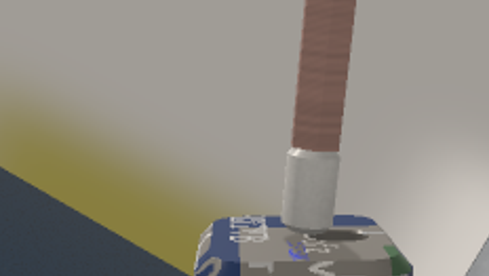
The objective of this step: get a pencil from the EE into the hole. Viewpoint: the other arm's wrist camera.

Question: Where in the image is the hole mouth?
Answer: [339, 235]
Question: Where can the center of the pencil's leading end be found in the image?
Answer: [306, 229]
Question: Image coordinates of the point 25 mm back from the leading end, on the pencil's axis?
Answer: [325, 41]
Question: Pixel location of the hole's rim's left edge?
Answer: [309, 235]
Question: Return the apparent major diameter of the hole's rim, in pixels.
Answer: 60 px
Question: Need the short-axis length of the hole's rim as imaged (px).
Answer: 11 px
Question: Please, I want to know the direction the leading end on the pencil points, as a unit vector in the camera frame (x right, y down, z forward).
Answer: [-0.08, 0.92, 0.39]
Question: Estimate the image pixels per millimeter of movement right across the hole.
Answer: 7.2
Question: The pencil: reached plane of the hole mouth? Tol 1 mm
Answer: Yes
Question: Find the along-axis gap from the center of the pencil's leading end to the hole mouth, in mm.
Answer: 0.7 mm
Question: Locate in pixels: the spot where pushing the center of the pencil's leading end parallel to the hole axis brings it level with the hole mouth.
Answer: [306, 234]
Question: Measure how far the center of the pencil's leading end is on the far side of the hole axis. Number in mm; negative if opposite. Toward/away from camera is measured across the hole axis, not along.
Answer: 0.5
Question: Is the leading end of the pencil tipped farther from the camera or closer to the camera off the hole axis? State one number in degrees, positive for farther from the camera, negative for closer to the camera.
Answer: 4
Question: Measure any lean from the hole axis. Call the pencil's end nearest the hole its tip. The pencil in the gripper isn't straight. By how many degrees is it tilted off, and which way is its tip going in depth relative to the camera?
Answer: 4°, tip away from the camera
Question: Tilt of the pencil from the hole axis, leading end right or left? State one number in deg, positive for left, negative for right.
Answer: 6
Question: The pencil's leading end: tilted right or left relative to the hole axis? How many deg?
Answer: Left, 6 deg
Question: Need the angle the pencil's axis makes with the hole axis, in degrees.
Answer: 7 deg
